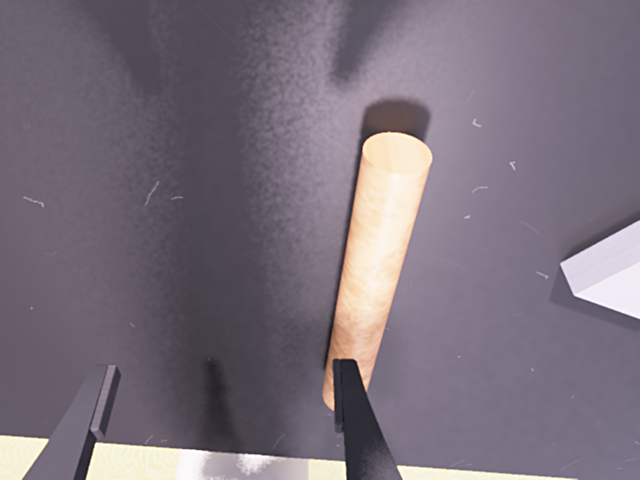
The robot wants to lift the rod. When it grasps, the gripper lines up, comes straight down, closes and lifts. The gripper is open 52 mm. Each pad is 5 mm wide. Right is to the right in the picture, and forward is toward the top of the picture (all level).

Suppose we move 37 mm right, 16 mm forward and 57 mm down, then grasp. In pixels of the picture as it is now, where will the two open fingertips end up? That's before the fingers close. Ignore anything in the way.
(277, 169) and (453, 165)

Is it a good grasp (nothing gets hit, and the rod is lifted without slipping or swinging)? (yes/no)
yes

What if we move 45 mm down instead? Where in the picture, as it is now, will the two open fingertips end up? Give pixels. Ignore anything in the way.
(154, 239) and (327, 235)

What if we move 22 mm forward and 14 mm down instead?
(108, 265) and (332, 260)
